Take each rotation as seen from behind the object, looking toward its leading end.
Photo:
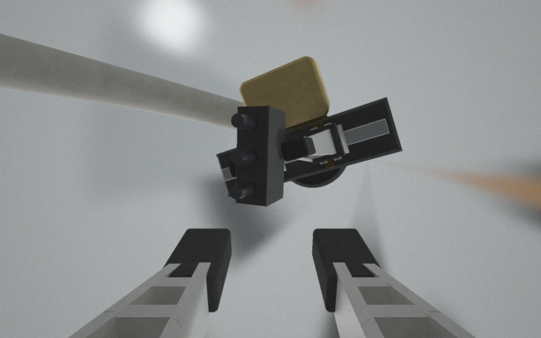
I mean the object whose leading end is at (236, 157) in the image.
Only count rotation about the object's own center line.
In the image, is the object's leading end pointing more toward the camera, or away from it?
toward

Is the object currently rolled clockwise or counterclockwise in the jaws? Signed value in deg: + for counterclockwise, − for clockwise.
19

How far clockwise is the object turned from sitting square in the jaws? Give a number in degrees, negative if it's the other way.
-19
